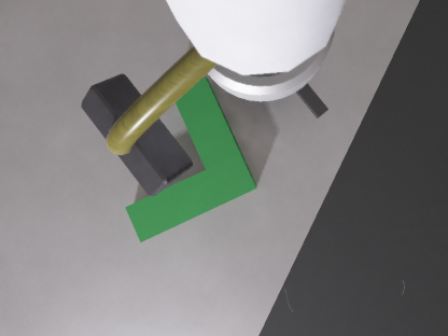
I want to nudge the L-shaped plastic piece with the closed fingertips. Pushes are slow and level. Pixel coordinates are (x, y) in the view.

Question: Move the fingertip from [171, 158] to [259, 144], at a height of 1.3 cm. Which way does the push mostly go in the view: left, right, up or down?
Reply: right

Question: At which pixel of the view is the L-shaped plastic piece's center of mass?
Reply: [199, 166]

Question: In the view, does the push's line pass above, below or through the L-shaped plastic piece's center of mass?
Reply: Above it

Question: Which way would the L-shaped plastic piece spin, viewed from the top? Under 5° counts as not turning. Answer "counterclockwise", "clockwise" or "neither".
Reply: clockwise
